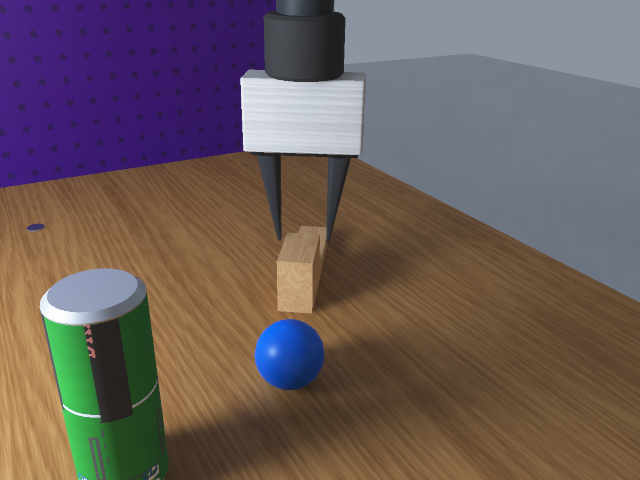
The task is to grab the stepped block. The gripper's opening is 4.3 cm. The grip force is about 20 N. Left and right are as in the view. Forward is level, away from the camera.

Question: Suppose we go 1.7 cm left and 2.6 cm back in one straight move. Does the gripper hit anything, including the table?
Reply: Yes.
